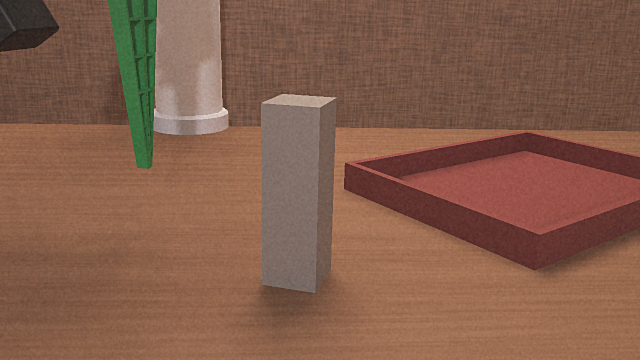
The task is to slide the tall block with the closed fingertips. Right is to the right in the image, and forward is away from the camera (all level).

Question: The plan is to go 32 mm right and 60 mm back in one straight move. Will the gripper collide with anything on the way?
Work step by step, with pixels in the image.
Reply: Path of the gripper's tip: (144, 167) to (173, 199)
Height above the table: 46 mm to 46 mm
Nothing is in the way.
Answer: No
